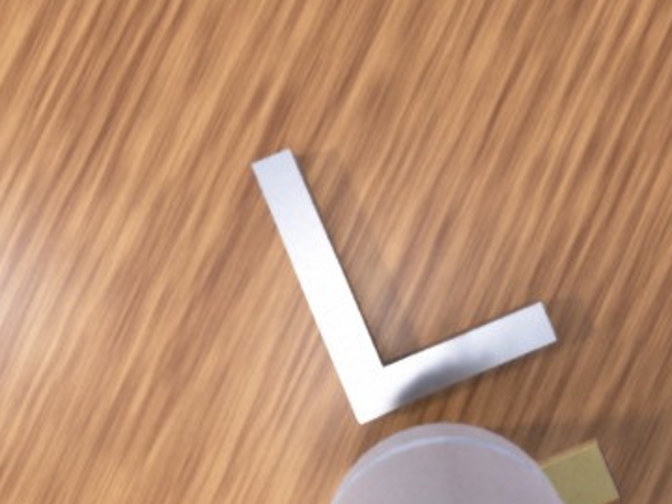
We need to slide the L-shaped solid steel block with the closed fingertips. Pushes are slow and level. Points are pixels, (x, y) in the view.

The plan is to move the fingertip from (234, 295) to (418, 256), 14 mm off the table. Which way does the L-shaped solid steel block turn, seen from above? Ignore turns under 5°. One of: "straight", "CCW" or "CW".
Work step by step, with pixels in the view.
In the view, it goes mostly right.
The center of mass is at (380, 310).
The push's line passes above the center of mass.
Pushing right, above the center of mass, turns it clockwise.
Answer: CW
